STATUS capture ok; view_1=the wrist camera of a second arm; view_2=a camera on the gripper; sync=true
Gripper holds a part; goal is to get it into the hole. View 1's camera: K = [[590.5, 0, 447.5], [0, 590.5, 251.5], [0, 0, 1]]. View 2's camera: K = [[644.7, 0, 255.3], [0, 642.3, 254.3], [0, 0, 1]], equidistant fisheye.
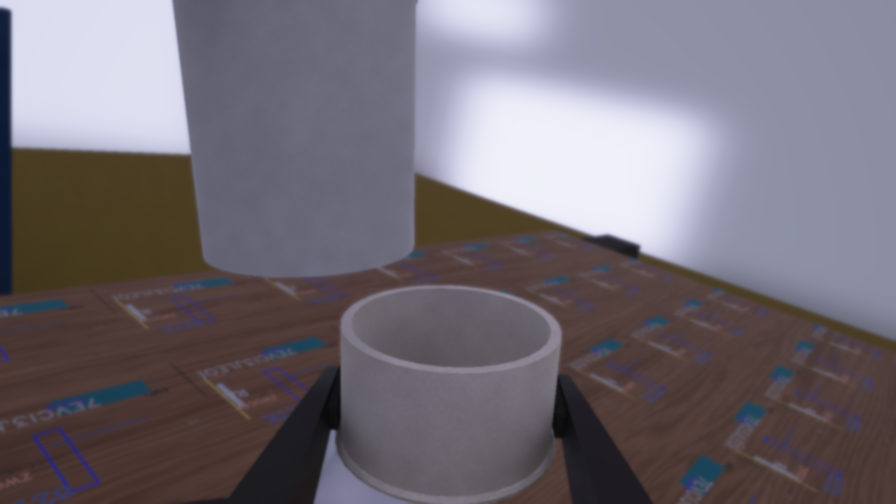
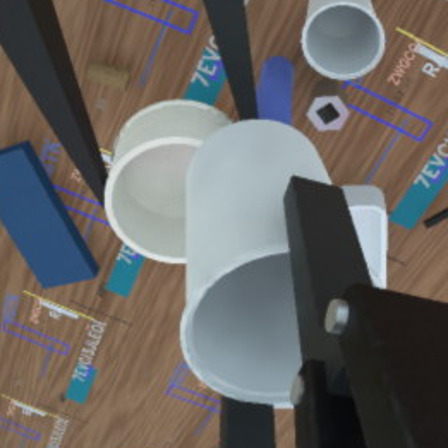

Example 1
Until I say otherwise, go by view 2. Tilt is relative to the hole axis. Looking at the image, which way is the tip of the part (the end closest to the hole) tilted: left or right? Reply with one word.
left
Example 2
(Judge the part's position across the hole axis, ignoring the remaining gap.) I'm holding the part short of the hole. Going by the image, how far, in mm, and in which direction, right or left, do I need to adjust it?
26.8 mm, left
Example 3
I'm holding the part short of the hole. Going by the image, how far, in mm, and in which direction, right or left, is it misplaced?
26.8 mm, right
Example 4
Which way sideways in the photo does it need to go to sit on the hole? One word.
left
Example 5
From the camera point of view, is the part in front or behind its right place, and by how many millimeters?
In front, 20.4 mm
